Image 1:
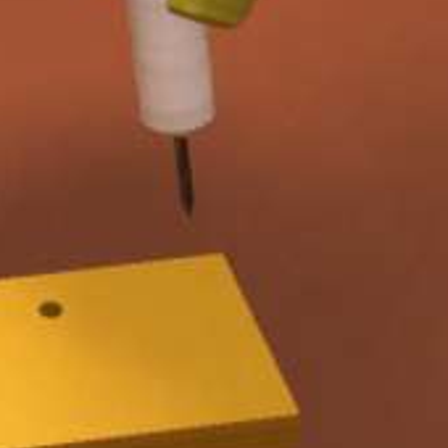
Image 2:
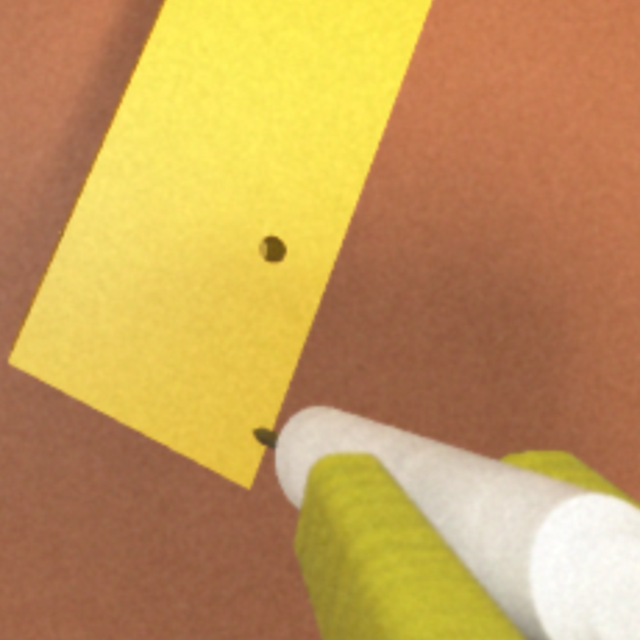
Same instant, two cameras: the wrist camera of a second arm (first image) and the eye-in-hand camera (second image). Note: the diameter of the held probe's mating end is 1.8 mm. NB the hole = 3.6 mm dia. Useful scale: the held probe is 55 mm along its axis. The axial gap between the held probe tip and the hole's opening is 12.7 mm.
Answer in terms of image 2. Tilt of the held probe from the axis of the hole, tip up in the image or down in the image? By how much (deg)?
down, 1 degree

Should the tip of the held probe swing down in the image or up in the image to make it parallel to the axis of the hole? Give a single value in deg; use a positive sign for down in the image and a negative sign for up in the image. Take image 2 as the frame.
-1

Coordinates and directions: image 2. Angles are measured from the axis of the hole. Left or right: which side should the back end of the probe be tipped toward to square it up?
Left

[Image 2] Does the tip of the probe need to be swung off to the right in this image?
Yes.

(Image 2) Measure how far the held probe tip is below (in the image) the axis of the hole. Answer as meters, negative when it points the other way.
0.020

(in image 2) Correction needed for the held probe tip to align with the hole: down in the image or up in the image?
up

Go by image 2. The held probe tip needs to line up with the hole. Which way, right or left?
right

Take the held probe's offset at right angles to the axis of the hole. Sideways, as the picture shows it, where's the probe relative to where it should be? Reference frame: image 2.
Too far left

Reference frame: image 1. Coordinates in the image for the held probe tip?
[189, 217]

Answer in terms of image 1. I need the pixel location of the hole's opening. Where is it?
[50, 309]

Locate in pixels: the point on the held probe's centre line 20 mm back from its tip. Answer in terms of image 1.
[175, 97]

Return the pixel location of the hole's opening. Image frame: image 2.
[272, 249]

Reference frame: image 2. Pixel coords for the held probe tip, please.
[252, 431]

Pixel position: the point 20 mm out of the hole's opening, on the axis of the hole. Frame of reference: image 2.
[315, 252]

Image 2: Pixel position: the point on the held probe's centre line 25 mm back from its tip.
[367, 481]

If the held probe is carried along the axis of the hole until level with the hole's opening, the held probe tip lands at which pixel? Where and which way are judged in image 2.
[230, 411]

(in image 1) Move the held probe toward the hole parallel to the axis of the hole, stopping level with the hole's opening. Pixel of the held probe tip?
[185, 282]

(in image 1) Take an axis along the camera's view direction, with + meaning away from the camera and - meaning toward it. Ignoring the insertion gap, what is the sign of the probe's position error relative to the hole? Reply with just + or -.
+

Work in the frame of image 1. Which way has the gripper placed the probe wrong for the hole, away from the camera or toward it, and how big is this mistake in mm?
Away from the camera, 8 mm.
